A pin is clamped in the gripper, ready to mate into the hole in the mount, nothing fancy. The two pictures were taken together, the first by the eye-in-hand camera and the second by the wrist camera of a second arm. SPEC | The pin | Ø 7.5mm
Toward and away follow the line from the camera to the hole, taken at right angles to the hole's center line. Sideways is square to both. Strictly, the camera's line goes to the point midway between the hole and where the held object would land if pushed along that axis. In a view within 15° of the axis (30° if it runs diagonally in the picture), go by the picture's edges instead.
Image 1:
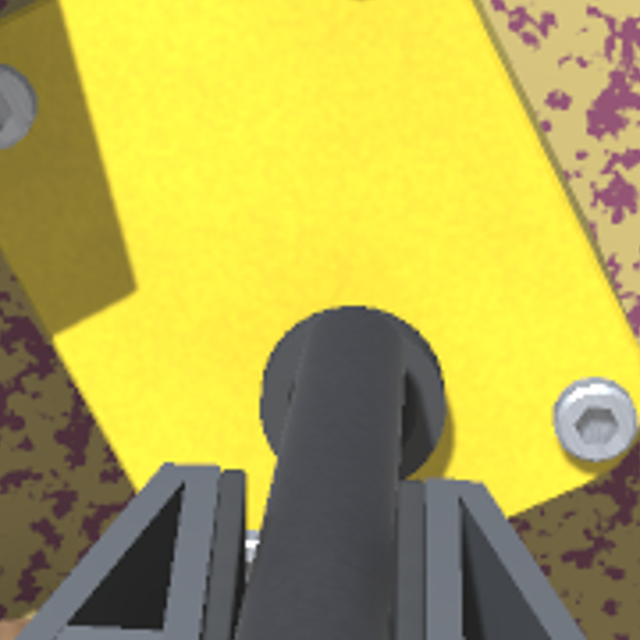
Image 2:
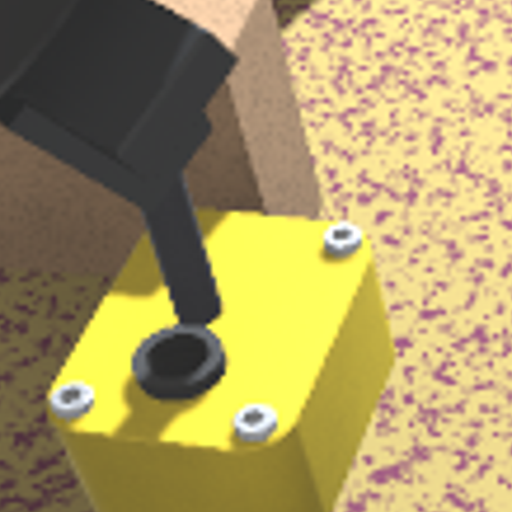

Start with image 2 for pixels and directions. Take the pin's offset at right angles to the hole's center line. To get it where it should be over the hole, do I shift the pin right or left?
left
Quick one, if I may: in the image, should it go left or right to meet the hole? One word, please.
left
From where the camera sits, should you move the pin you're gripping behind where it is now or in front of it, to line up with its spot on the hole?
In front
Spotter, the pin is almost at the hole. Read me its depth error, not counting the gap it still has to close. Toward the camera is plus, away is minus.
-2.9 mm
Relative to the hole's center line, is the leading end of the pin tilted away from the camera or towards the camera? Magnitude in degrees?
4° towards
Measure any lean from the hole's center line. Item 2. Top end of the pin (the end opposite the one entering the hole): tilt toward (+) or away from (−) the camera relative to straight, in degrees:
-4°
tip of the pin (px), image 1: [353, 357]
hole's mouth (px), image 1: [352, 409]
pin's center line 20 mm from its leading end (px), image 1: [336, 475]
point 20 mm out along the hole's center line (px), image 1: [349, 547]
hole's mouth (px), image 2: [177, 355]
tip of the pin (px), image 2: [199, 312]
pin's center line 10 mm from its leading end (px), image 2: [183, 260]
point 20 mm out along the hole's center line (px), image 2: [140, 258]
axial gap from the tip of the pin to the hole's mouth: 0.45 cm
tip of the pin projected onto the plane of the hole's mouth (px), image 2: [207, 332]
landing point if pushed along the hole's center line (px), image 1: [354, 332]
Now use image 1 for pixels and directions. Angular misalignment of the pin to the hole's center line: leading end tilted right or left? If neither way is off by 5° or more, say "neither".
neither
